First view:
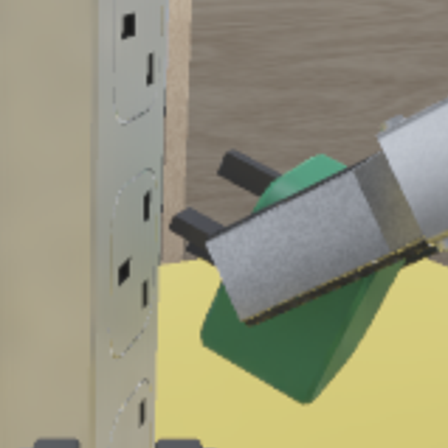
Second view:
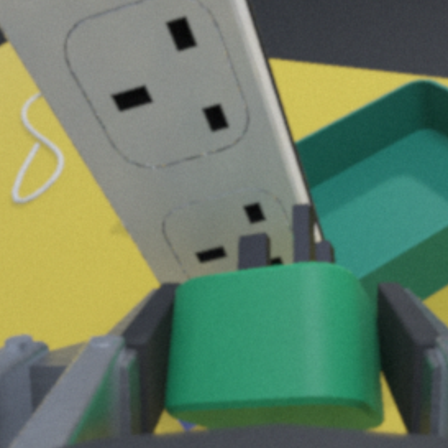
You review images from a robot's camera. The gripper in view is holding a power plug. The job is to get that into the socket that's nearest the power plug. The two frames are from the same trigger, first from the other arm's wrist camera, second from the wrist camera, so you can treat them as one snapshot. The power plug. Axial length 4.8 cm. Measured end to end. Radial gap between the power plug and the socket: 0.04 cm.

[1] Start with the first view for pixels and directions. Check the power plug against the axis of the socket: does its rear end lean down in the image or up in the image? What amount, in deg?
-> Down, 23°

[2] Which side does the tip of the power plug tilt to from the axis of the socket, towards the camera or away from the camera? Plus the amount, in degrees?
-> Away, 4°

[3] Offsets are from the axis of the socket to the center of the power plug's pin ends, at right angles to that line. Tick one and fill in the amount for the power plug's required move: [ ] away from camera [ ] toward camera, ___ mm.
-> Toward camera, 12.7 mm
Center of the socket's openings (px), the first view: [134, 262]
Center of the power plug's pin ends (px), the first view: [191, 209]
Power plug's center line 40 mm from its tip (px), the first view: [339, 291]
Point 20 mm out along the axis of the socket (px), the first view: [219, 272]
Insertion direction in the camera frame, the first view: [-0.95, -0.12, 0.29]
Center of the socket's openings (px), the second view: [235, 248]
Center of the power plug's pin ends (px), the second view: [281, 232]
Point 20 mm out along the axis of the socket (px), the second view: [235, 299]
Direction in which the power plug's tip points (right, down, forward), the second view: [0.00, -0.87, 0.48]
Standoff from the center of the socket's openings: 9.0 mm
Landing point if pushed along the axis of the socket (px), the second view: [278, 211]
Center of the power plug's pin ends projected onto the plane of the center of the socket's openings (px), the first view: [154, 205]

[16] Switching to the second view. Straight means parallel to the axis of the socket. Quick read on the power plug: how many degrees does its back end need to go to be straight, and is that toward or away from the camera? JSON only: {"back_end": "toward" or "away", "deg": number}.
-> {"back_end": "toward", "deg": 22}

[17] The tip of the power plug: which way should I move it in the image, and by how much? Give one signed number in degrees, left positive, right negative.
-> 4°

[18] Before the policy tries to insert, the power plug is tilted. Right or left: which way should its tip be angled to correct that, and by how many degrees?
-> Left, 4 degrees
